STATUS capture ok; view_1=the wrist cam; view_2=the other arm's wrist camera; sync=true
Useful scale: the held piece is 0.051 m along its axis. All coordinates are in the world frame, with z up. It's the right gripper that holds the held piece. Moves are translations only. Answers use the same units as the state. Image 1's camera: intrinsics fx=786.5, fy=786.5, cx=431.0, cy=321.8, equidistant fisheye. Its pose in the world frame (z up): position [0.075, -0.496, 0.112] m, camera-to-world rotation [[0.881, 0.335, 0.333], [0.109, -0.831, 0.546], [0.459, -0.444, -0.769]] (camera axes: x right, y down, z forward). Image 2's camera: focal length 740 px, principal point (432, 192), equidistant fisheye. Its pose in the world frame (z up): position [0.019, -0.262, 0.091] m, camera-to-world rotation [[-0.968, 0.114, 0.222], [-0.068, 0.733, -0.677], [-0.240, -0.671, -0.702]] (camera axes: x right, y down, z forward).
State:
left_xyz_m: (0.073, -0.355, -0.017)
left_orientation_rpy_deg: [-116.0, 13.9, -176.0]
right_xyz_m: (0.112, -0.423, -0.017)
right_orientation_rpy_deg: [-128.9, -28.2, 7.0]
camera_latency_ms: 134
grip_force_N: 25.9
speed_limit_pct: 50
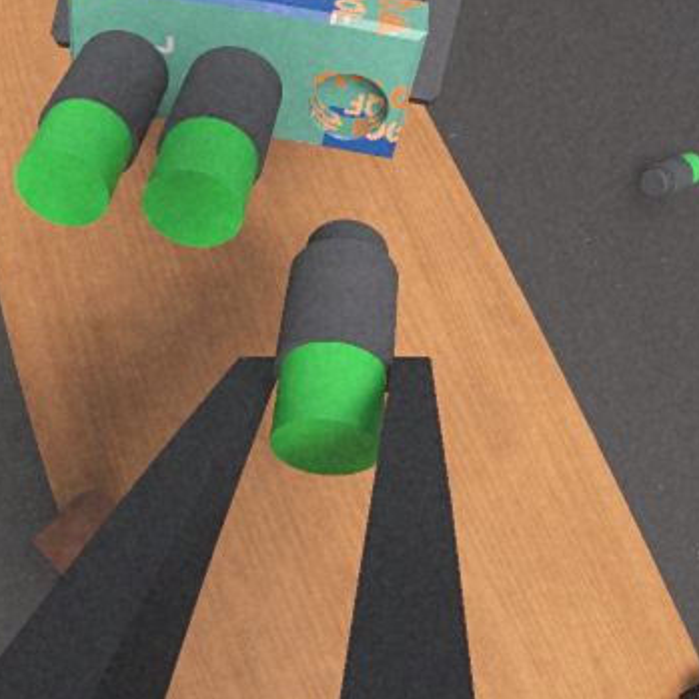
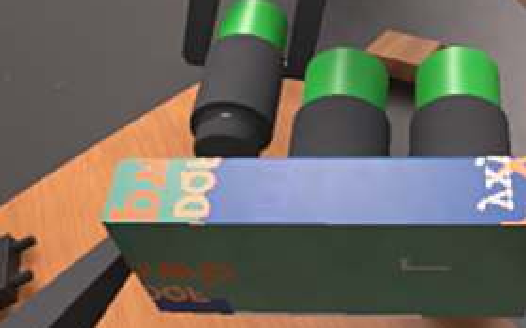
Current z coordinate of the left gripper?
-0.017 m

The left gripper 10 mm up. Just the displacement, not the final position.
(0.000, 0.000, 0.010)
